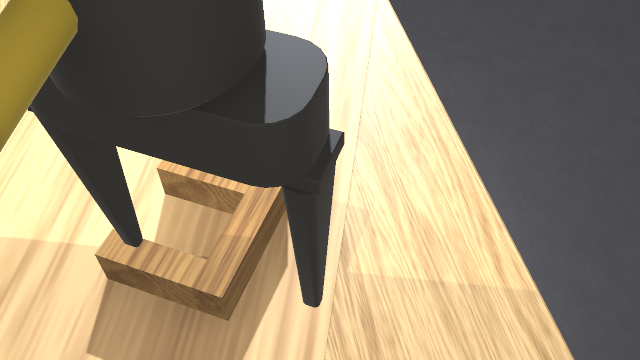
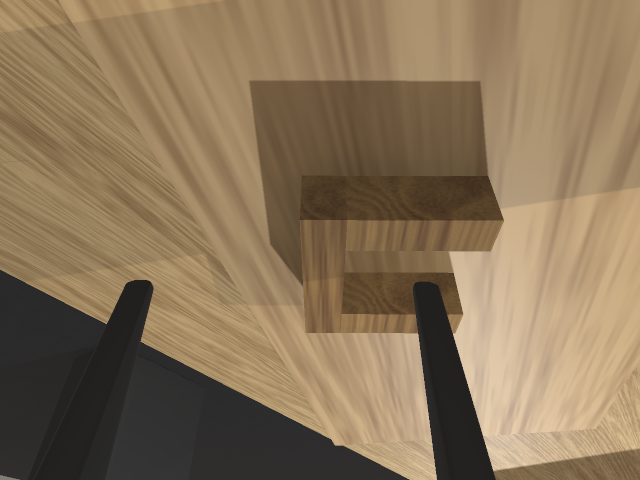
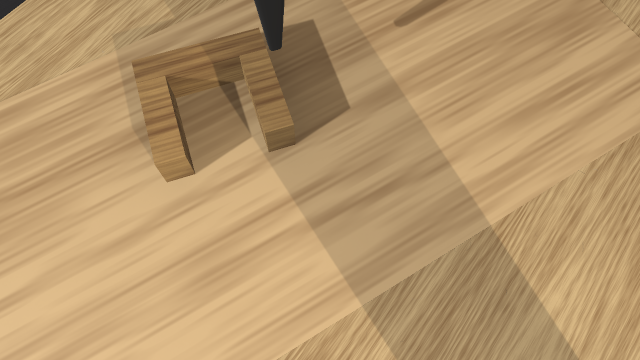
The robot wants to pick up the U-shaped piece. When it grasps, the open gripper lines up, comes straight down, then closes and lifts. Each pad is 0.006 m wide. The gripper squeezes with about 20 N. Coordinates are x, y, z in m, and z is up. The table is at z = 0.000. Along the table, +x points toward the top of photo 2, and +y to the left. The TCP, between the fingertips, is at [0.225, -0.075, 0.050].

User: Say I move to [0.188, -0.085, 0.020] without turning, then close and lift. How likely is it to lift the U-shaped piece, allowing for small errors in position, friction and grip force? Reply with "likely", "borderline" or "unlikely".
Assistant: borderline

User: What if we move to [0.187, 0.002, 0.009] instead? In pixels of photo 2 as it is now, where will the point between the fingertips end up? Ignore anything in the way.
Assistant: [109, 258]

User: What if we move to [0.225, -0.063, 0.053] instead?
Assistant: [243, 294]

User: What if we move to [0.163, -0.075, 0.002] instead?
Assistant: [297, 279]

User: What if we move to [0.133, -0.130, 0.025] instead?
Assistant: [414, 356]

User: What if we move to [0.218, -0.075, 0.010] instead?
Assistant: [290, 207]

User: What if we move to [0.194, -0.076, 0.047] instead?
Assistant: [291, 331]

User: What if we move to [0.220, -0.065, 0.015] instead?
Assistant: [263, 212]

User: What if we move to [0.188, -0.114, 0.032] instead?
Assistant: [395, 305]
